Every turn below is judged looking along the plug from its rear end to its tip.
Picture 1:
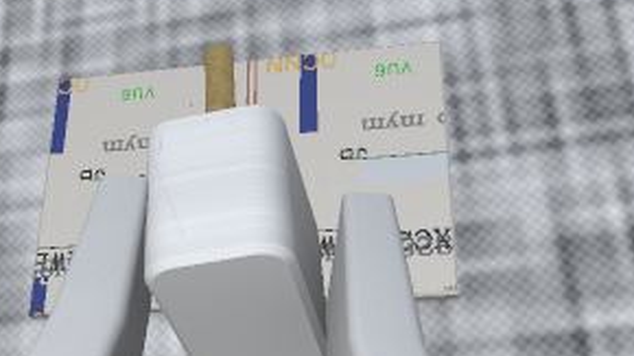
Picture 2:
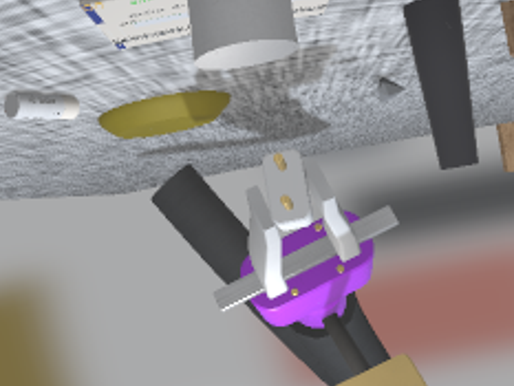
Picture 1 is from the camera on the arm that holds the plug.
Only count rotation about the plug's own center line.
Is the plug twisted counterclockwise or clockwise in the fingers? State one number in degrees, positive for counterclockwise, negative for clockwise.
16
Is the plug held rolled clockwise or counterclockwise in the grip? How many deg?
Counterclockwise, 16°
